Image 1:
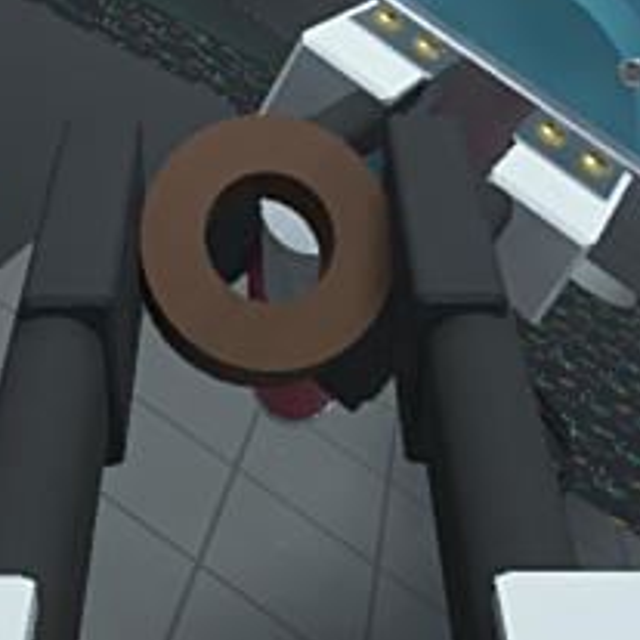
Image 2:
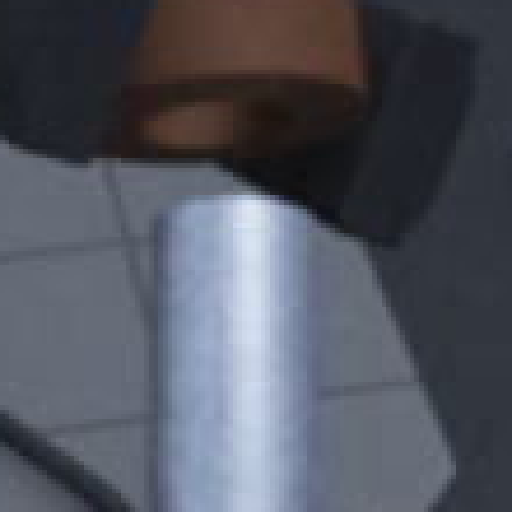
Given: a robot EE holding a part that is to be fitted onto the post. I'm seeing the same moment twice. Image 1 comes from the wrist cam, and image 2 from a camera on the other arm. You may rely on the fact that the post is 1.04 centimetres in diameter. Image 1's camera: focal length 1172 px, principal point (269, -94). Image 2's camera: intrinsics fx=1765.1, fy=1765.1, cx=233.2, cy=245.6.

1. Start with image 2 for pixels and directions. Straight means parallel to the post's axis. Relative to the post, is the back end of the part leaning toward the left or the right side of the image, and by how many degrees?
Toward the left side, 6 degrees
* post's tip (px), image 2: (233, 225)
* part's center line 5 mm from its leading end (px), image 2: (209, 57)
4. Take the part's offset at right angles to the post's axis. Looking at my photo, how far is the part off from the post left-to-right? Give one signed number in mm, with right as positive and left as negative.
-1 mm
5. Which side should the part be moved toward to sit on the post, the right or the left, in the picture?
right
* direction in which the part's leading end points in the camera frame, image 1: [-0.14, 0.53, 0.83]
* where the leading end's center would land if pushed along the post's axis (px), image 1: (259, 291)
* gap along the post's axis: 11 mm
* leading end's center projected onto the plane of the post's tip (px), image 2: (215, 272)
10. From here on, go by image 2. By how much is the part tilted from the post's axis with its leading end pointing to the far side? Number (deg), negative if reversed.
5
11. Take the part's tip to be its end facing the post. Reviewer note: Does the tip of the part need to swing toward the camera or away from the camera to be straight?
The tip needs to swing 5° toward the camera.
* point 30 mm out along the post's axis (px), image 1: (327, 80)
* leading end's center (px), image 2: (216, 124)
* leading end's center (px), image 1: (258, 260)
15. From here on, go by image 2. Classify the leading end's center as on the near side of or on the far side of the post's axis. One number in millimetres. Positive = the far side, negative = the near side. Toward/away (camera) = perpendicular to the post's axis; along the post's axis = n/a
10
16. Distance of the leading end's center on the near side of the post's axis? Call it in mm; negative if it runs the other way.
-10
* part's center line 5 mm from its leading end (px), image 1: (266, 243)
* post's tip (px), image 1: (314, 201)
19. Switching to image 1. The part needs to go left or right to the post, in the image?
Right
